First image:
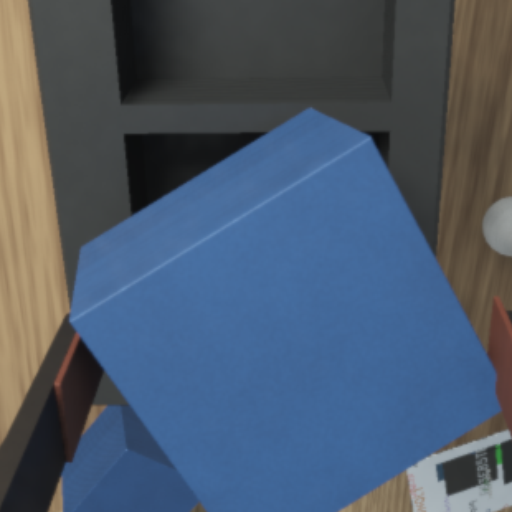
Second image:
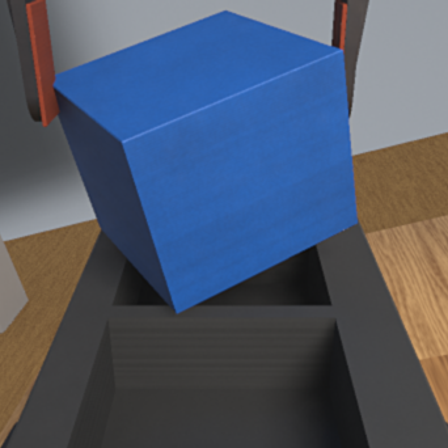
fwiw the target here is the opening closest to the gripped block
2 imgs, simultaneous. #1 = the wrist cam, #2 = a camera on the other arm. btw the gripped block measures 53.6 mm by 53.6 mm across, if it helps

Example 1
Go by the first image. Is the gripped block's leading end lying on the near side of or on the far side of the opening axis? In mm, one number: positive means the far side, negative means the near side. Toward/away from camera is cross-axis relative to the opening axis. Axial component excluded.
3.0
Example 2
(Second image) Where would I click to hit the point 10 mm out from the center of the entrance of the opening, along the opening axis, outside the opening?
[223, 226]
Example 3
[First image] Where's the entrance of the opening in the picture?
[259, 252]
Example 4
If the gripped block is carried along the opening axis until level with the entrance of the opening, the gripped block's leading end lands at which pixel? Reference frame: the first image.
[263, 265]
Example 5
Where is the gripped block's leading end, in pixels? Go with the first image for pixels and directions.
[261, 284]
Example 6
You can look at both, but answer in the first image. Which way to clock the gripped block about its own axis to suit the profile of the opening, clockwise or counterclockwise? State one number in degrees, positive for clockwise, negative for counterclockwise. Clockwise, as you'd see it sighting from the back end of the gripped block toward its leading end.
28.4
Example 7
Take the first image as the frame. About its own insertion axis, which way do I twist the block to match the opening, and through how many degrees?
Clockwise, through 28.4 degrees.
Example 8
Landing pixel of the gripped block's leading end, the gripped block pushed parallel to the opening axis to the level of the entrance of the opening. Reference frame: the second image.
[220, 255]
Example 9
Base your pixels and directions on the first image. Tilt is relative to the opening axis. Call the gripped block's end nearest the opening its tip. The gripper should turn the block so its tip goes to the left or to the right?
So the tip goes to the right.
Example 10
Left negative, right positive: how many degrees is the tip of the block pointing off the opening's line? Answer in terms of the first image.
-10.1°
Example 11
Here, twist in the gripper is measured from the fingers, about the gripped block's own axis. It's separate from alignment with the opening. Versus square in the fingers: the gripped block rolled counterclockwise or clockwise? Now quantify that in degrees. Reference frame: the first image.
counterclockwise, 29.4°
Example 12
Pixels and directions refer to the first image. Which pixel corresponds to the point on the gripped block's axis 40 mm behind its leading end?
[300, 355]
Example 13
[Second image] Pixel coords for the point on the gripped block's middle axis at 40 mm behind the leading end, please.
[186, 84]
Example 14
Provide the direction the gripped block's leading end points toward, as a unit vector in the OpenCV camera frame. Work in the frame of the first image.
[-0.18, -0.27, 0.95]
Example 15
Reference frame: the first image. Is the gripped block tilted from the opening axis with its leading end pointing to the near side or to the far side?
far side
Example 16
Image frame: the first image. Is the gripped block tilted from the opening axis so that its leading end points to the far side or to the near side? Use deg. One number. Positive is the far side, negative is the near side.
11.2
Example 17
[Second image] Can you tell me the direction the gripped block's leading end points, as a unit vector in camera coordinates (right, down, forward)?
[0.19, 0.73, 0.66]
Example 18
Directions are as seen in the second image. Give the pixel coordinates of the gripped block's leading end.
[220, 226]
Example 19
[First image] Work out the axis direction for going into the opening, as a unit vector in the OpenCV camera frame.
[0.01, -0.44, 0.90]
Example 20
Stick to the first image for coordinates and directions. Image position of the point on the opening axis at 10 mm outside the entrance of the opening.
[257, 273]
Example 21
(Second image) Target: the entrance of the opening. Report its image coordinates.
[223, 260]
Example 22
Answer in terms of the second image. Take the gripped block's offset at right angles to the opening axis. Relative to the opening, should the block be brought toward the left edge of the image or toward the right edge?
It should be brought toward the right edge.
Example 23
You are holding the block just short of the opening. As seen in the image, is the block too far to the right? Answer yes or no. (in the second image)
No
